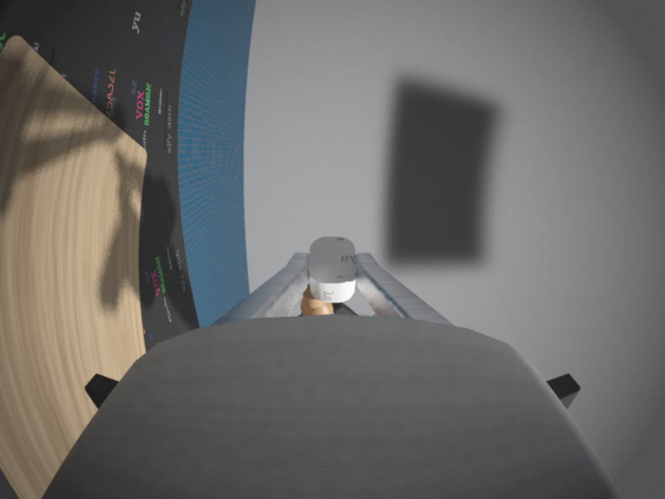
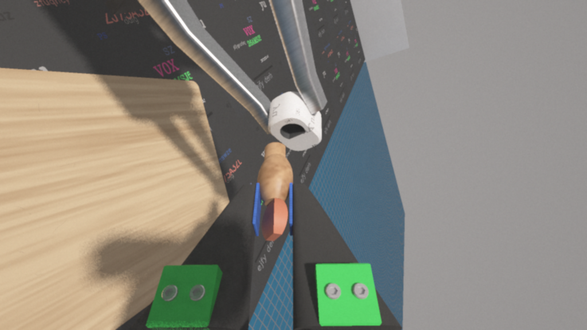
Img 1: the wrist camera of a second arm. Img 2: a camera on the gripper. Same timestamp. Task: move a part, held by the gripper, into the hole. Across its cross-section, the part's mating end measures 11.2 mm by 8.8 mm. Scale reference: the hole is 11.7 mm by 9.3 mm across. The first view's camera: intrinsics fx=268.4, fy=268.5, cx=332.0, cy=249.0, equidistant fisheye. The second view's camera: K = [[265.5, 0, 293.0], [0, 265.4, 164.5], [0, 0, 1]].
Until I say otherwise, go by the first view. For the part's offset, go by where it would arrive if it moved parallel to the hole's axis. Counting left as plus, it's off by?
11 mm

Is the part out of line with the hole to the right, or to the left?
left

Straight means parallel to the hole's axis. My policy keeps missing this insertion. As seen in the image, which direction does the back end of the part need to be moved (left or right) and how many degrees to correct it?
Left, 4 degrees

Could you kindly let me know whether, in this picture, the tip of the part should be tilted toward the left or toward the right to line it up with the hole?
The tip should be tilted toward the right.

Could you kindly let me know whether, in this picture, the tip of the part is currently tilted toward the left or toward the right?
The tip is tilted toward the left.

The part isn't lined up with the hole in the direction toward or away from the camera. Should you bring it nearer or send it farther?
Nearer
